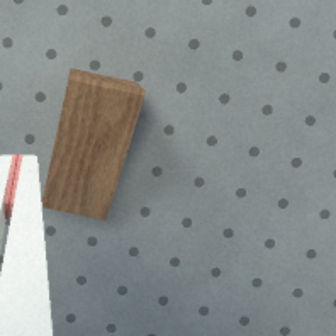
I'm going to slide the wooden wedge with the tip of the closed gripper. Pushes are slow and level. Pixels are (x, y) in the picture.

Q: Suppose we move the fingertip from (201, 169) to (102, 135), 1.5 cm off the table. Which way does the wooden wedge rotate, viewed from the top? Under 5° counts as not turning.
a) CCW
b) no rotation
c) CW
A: b
